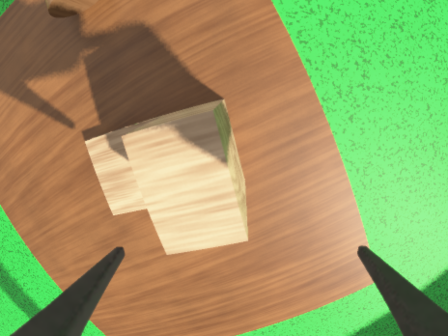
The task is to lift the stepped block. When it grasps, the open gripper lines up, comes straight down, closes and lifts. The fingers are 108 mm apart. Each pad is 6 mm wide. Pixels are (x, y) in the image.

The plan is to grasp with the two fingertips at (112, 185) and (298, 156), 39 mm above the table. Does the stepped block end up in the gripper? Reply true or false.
true
